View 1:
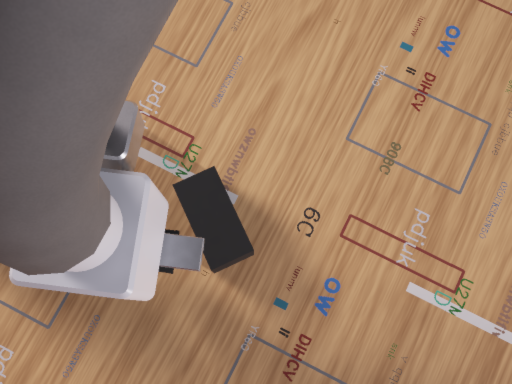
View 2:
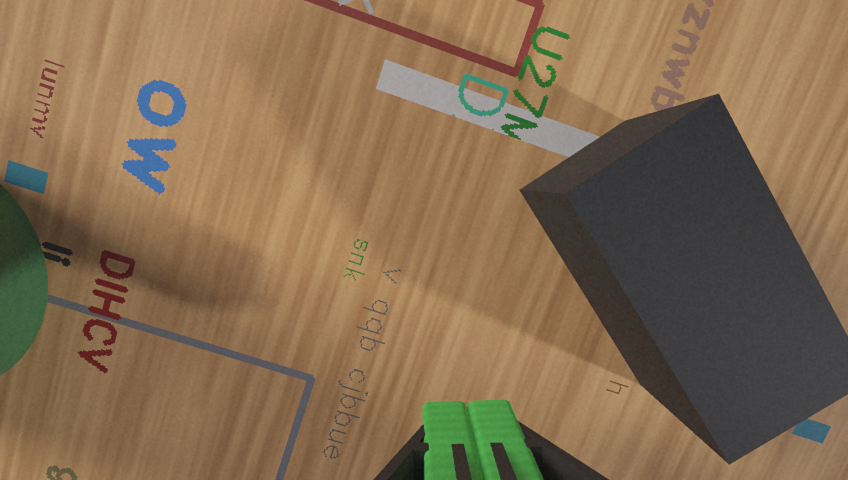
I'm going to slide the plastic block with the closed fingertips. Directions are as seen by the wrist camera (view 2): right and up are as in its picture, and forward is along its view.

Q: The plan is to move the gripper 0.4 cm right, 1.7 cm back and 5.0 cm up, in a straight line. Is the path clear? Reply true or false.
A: true
